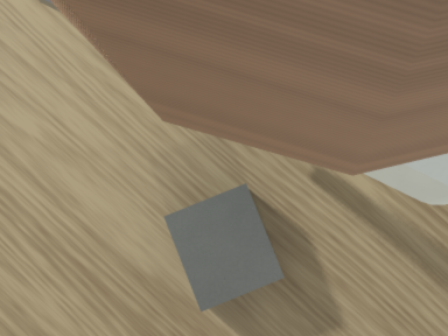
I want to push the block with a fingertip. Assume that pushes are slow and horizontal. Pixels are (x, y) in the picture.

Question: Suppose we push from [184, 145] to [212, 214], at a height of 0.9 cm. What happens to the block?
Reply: It slides along with almost no turn.
